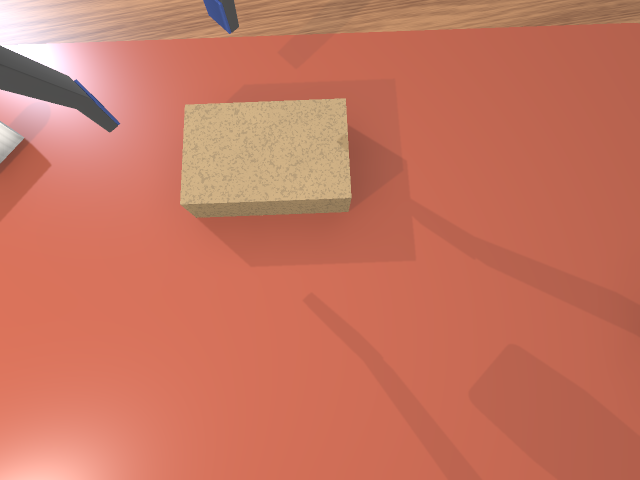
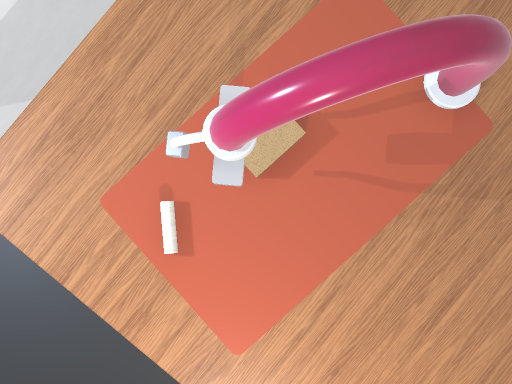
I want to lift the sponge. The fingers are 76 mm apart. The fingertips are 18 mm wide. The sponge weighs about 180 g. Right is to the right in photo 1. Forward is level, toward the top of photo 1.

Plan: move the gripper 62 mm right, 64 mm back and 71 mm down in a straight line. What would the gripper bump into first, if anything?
The sponge
